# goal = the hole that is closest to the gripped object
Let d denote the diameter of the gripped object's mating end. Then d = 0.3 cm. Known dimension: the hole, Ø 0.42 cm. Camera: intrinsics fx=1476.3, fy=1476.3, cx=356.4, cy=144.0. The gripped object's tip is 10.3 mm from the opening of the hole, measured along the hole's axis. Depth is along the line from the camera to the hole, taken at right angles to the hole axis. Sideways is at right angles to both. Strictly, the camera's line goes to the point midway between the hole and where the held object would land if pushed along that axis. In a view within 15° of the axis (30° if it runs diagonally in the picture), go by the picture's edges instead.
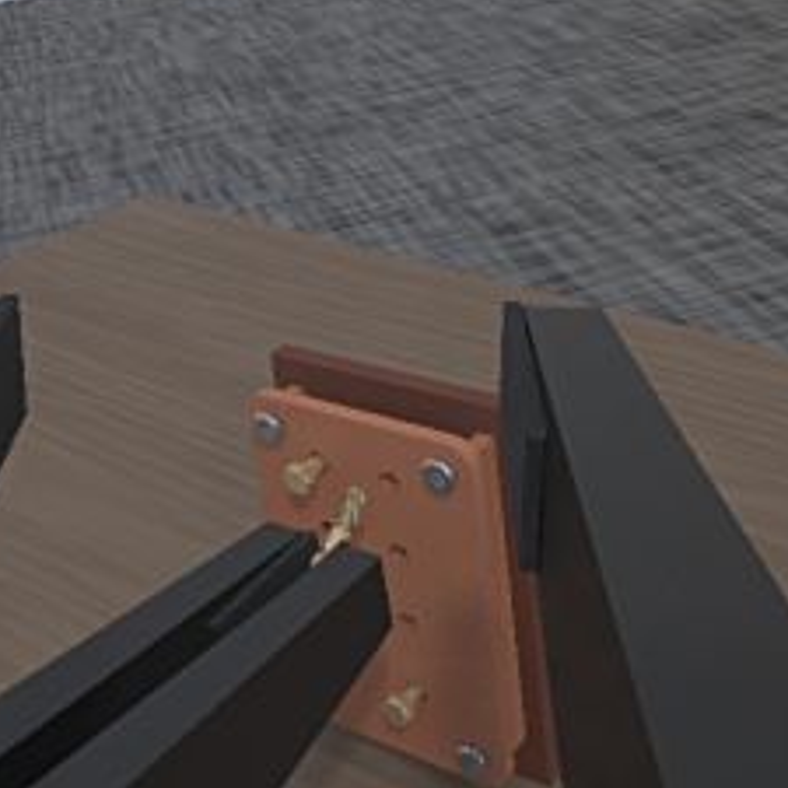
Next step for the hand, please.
Tilt the gripped object's tail end 21° toward the top of the picture and 4° further from the camera, pivoting on its tip. Shift the gripped object 1.9 mm toward the bottom of the picture and 4.2 mm further from the camera. Then push it straight in.
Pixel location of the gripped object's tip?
[355, 495]
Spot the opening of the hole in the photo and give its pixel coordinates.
[388, 483]
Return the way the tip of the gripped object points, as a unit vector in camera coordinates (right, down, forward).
[0.29, -0.54, 0.79]
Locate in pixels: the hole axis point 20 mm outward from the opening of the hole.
[312, 549]
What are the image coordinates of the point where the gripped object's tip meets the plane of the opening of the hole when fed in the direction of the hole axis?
[394, 462]
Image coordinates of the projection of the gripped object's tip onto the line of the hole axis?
[350, 516]
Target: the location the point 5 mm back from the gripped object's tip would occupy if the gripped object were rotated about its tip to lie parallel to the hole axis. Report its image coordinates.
[336, 511]
